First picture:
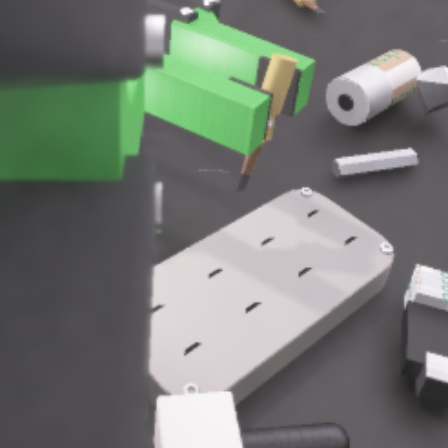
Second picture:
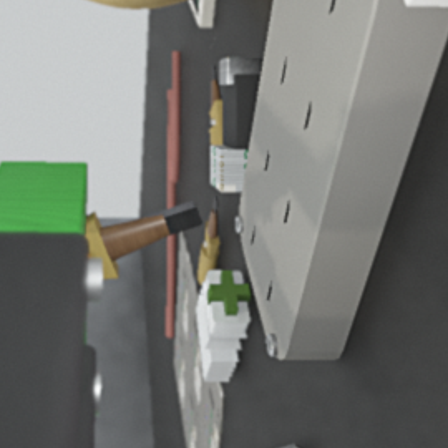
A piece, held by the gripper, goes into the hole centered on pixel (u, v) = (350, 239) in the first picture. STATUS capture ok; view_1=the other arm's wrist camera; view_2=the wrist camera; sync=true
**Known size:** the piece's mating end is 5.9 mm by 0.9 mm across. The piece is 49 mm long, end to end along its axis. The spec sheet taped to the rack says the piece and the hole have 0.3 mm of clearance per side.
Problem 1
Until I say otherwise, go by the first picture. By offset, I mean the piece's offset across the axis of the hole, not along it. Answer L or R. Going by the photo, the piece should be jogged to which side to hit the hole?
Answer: R
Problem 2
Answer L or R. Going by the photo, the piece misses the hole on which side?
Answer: L
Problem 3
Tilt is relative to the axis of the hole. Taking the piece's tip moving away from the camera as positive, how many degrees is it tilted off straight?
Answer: -20°
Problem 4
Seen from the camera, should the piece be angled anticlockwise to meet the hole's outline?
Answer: No
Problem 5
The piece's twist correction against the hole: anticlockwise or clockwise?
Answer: The twist correction is clockwise.
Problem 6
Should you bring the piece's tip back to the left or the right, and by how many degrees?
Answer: The right, 7°
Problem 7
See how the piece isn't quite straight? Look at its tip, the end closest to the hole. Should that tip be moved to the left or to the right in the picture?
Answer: Right
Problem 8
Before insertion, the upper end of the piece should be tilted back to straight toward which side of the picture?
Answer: Left
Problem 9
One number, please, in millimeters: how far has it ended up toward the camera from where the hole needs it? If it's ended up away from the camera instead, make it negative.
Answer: +13 mm
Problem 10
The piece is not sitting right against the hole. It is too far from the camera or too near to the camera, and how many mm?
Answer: Too near to the camera, by 13 mm.
